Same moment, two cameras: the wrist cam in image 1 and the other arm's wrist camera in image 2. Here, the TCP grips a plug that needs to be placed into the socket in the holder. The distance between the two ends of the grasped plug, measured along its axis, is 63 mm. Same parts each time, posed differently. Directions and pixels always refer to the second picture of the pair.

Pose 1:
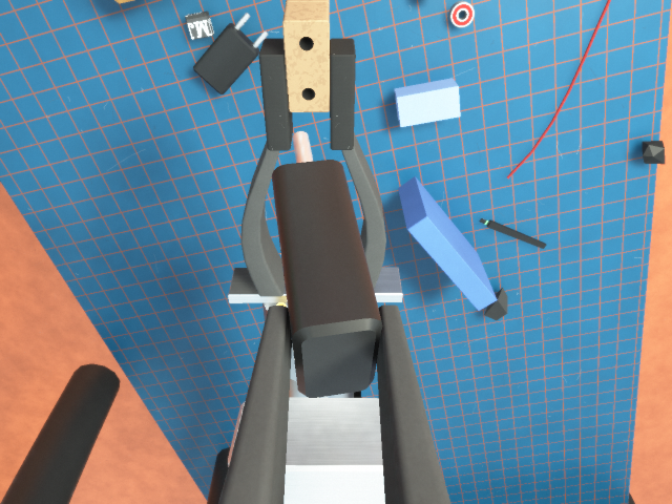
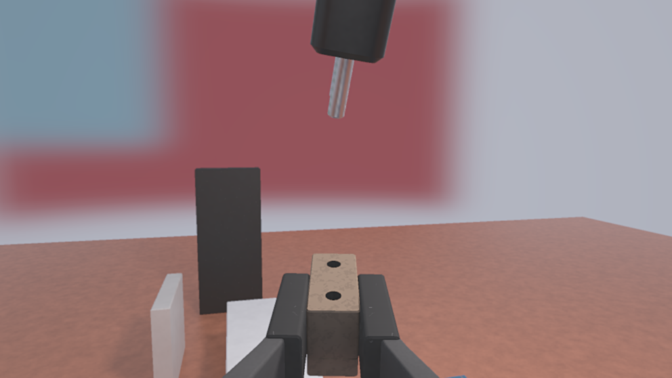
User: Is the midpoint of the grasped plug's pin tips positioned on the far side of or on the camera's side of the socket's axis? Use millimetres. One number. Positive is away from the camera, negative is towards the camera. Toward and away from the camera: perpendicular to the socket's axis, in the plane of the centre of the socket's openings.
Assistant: 0.0
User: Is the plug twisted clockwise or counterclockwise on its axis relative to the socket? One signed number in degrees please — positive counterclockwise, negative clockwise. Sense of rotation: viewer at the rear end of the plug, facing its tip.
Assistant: 0
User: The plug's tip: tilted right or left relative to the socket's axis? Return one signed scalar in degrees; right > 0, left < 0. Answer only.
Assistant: -9
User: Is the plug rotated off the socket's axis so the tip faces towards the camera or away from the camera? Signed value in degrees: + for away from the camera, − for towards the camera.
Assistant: 7
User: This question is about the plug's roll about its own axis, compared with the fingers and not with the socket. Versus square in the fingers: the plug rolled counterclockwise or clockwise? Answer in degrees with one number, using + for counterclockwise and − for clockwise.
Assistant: -1
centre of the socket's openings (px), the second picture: (333,278)
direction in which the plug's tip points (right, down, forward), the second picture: [-0.17, 0.88, 0.44]

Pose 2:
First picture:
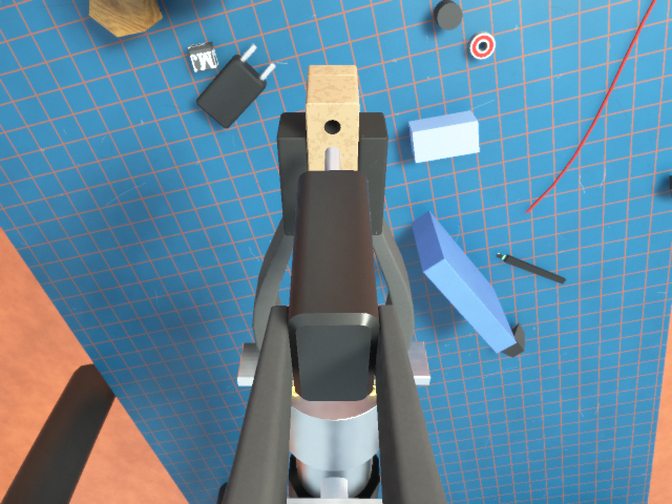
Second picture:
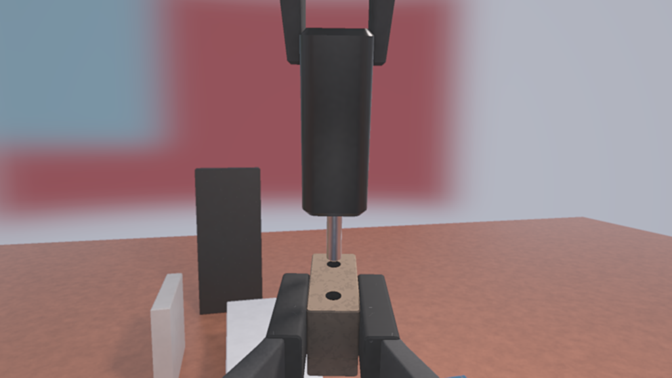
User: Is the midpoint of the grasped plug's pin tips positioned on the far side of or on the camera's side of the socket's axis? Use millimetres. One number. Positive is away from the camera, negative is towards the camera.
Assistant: 0.0
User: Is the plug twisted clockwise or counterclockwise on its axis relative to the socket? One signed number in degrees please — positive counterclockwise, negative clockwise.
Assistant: 0
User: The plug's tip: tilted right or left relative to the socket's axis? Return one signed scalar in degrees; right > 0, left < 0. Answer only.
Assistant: 0
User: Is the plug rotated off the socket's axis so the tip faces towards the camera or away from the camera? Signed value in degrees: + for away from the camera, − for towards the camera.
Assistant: 0
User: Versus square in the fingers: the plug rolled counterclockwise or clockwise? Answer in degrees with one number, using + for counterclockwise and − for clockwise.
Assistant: 0
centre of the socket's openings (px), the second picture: (333,278)
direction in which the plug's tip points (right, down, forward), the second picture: [-0.01, 0.94, 0.34]

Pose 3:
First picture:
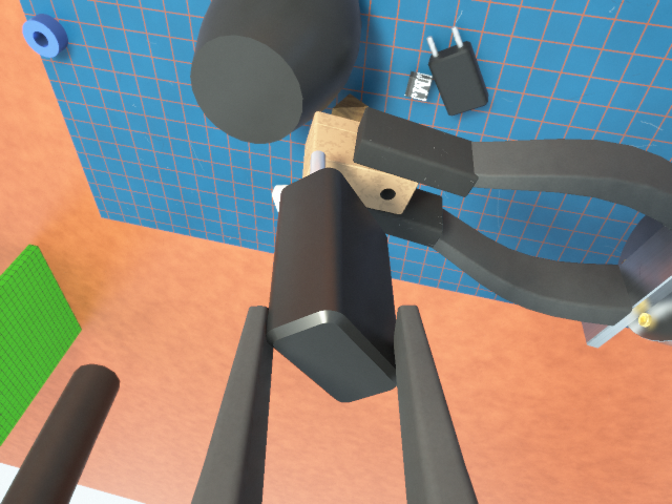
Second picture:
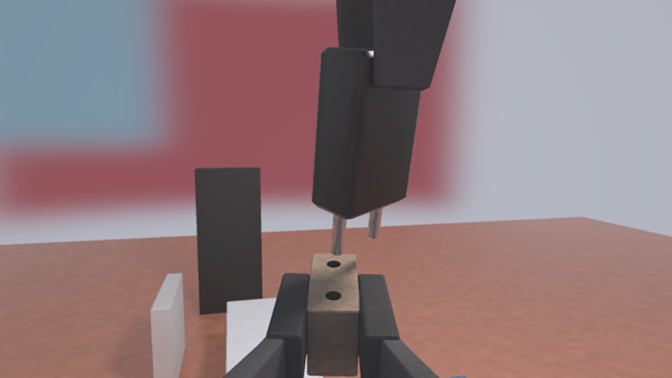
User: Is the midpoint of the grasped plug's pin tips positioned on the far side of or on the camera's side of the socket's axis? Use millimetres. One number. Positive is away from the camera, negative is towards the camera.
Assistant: 10.3
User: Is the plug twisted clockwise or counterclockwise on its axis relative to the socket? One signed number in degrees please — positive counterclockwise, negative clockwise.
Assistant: -43
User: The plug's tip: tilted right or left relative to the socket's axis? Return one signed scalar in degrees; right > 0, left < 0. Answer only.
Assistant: -4
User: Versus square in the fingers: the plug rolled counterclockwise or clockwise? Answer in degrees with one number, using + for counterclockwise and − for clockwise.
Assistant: 31
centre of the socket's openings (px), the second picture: (333,278)
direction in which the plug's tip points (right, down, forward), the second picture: [-0.08, 0.94, 0.34]

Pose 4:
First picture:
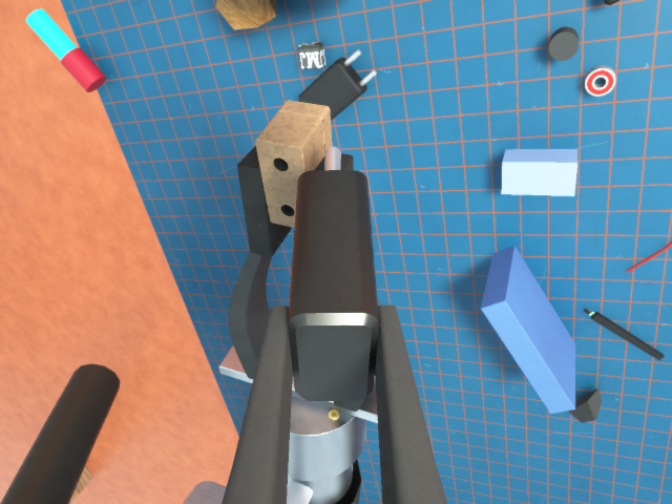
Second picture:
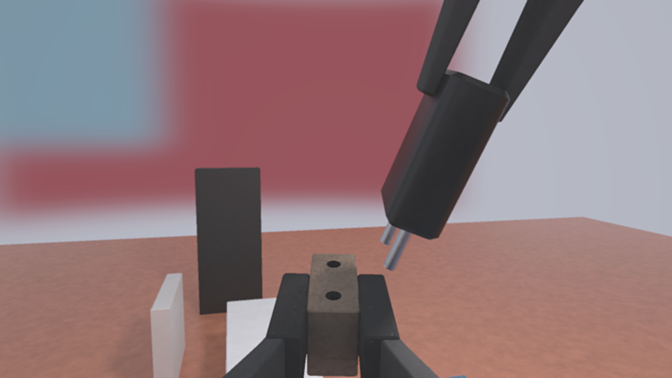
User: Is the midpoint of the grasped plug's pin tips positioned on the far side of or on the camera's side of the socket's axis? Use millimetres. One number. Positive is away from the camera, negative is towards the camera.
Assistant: 12.0
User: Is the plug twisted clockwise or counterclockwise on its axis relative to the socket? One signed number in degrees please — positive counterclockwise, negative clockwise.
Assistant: -3
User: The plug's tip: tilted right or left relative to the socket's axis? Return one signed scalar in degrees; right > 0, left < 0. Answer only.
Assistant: -20
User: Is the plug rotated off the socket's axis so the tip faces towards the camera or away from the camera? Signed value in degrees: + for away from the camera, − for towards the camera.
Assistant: -2
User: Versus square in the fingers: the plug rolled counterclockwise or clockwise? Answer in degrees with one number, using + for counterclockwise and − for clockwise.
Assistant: 0
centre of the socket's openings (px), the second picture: (333,278)
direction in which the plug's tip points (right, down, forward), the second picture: [-0.36, 0.88, 0.30]

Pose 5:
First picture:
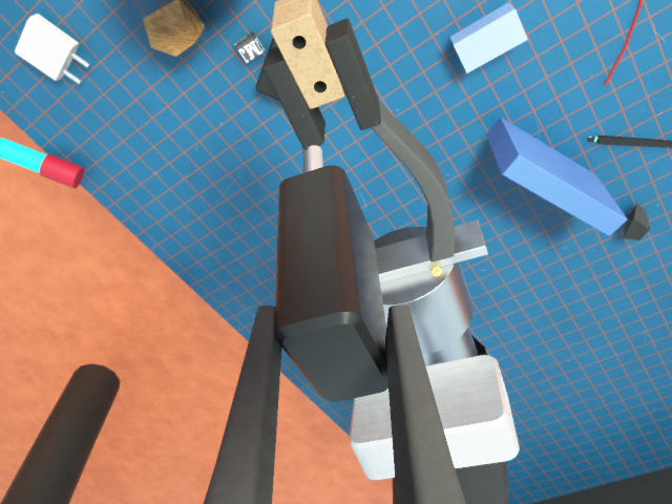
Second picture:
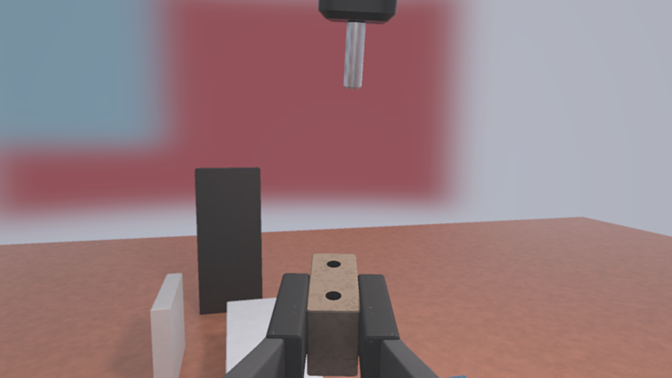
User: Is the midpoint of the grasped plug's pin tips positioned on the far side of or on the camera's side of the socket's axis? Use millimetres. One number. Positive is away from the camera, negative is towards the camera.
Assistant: -3.0
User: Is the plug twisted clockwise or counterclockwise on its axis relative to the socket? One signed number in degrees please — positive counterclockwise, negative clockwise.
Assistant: -3
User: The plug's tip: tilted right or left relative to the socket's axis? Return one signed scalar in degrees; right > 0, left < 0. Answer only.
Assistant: -2
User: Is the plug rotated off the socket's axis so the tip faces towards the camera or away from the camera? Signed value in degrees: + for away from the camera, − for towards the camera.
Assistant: 0
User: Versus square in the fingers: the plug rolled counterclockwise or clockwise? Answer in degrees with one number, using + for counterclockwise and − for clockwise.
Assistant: 19
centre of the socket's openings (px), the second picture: (333,278)
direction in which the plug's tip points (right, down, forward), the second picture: [-0.05, 0.94, 0.34]
